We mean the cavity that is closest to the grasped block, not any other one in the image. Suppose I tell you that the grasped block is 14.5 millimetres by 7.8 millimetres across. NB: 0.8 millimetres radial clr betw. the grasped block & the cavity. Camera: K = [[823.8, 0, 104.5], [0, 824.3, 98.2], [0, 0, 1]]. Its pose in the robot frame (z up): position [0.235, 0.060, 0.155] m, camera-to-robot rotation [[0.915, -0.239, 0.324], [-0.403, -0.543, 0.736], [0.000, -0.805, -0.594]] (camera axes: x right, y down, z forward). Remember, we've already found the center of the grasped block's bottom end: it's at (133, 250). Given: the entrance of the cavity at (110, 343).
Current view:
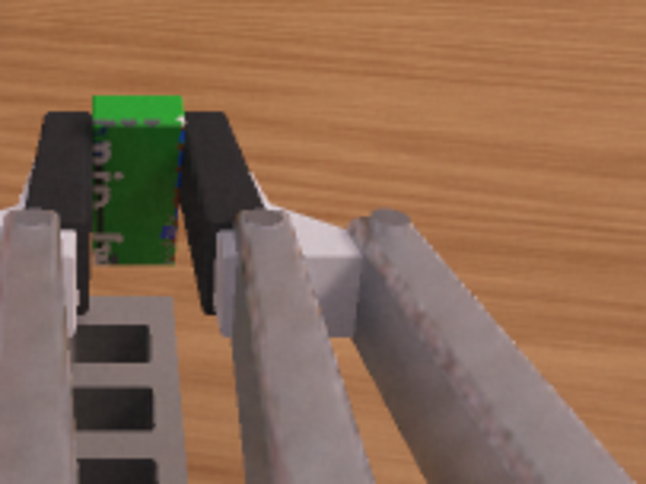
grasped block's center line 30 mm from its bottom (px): (137, 118)
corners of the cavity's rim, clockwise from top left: (71, 324), (149, 324), (151, 363), (69, 363)
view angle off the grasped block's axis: 44°
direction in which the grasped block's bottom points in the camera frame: [0.00, 0.81, 0.59]
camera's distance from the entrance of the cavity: 17.1 cm
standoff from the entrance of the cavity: 26.1 mm
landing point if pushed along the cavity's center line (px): (130, 342)
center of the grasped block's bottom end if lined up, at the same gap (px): (111, 252)
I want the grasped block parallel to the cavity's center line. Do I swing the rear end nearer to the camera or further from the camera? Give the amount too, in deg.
nearer, 1°
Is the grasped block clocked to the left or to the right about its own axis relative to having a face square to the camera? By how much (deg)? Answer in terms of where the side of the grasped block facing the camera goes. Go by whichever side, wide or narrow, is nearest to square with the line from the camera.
right, 3°
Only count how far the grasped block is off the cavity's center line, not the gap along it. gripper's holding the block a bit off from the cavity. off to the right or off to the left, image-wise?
to the right
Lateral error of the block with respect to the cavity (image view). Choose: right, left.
Right
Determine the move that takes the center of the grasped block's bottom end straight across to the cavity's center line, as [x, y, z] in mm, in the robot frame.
[-3.8, 1.3, 0.0]
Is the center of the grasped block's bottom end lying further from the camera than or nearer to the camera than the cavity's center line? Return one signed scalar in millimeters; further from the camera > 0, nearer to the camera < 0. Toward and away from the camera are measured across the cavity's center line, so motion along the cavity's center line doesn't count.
0.4
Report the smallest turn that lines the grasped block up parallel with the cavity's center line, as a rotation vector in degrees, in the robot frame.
[0, 0, 0]
